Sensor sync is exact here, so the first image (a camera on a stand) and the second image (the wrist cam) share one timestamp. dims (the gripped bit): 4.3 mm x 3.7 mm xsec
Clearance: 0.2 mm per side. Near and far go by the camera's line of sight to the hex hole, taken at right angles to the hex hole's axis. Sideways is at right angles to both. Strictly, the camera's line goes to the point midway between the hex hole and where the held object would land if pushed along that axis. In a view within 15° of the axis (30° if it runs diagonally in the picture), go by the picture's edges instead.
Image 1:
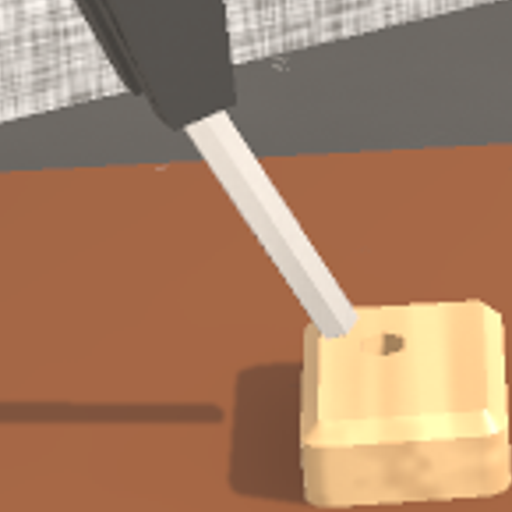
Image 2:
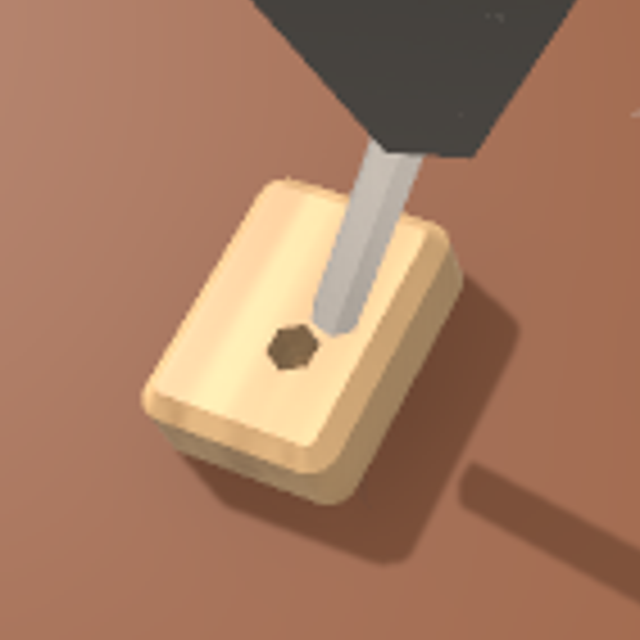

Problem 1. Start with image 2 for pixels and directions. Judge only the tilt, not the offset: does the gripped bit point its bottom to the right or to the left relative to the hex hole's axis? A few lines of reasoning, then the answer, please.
Bottom at (333, 317)
20 mm back along its center line: (386, 177)
If it were straight, that would be at (266, 188)
The difference has a component of 110.8 px to the right
At about 13.4 px/mm, that's 110.8 / 13.4 = 8.3 mm
Its upper end leans asin(8.3 / 20) = 25° that way, so its bottom points to the left
So: Left

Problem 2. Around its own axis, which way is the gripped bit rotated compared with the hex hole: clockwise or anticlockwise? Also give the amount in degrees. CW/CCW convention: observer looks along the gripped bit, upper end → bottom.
Anticlockwise, 21°

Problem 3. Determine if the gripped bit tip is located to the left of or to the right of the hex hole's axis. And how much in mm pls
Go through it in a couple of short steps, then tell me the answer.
Bottom at (333, 317), hex hole at (292, 347)
Gap along the axis ≈ 3.6 mm
Pushed straight in, it lands at (344, 338)
Its miss has a component of 49.6 px to the right
Scale that way ≈ 11.85 px/mm
Offset = 49.6 / 11.85 = 4.2 mm
So: Right, 4.2 mm
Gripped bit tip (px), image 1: (339, 325)
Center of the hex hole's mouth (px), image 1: (382, 344)
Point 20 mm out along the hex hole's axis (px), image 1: (368, 156)
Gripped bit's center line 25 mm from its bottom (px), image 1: (219, 143)
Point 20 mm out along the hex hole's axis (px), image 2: (222, 224)
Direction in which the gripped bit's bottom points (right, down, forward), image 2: [-0.29, 0.53, 0.80]
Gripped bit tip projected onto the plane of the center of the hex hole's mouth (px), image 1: (342, 358)

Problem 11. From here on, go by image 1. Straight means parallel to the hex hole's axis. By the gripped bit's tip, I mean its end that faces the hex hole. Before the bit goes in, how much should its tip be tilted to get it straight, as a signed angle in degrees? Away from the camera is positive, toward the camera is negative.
-14°

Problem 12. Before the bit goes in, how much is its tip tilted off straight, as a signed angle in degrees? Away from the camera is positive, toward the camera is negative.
+14°
